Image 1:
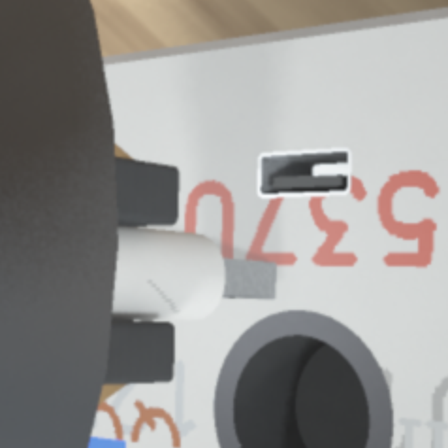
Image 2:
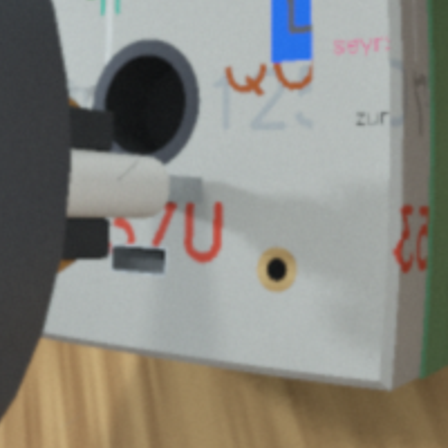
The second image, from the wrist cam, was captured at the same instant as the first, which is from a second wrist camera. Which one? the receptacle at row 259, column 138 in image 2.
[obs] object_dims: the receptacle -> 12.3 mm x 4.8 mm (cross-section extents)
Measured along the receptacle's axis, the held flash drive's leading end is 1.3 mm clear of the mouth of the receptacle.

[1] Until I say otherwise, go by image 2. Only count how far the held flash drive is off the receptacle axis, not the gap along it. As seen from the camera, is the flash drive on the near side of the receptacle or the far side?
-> near
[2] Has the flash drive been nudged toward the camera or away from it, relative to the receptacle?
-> Toward it
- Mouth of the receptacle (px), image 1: x=303, y=173
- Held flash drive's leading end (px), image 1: x=236, y=280
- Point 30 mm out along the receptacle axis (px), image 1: x=143, y=147
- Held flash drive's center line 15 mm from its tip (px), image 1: x=160, y=275
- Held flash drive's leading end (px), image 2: x=174, y=189
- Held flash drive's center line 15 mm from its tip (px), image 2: x=123, y=186
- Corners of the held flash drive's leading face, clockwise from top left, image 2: x=148, y=177, x=203, y=177, x=202, y=203, x=147, y=201
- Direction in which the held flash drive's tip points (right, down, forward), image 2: [0.69, 0.07, 0.72]
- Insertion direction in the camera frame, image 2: [0.69, 0.08, 0.72]
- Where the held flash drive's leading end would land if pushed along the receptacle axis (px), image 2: x=178, y=190
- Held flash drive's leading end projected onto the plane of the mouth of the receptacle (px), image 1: x=242, y=280
